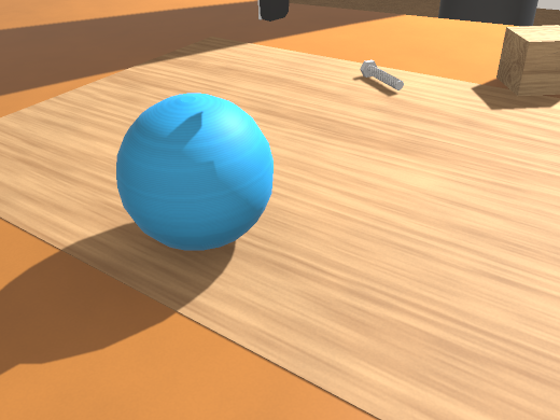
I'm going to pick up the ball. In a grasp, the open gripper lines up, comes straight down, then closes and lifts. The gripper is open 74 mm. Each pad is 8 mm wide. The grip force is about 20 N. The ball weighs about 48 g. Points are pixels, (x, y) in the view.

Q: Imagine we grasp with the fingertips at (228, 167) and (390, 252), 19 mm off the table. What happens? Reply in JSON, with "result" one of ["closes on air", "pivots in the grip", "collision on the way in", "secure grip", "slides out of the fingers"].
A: {"result": "collision on the way in"}
